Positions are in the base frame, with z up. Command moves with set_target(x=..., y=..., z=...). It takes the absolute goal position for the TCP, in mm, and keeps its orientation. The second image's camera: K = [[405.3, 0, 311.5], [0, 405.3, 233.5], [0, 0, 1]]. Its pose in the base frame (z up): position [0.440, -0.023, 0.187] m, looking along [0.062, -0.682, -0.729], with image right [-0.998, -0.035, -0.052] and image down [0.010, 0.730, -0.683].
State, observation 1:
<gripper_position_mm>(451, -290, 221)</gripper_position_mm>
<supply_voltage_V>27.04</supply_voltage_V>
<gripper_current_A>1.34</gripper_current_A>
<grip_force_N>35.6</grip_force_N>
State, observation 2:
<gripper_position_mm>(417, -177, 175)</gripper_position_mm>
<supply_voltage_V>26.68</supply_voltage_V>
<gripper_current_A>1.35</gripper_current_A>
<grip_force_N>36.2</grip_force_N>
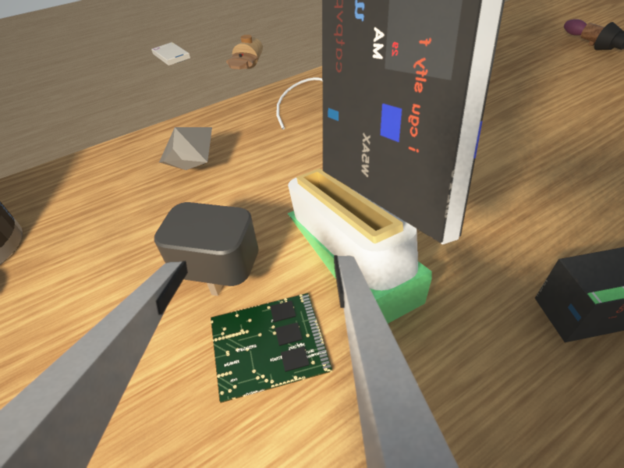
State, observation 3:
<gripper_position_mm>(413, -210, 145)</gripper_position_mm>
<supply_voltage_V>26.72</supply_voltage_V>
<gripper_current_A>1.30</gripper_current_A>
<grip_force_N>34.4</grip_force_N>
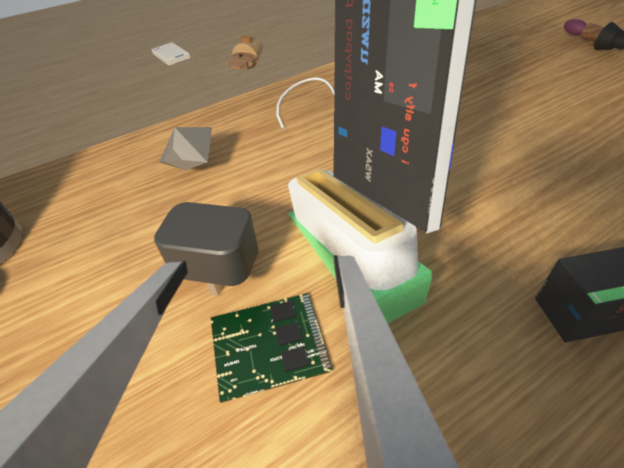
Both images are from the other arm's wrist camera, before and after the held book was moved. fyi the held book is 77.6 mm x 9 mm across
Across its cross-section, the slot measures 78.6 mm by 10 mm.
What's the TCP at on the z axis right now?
145 mm

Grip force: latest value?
34.4 N

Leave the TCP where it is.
set_target(x=413, y=-210, z=145)
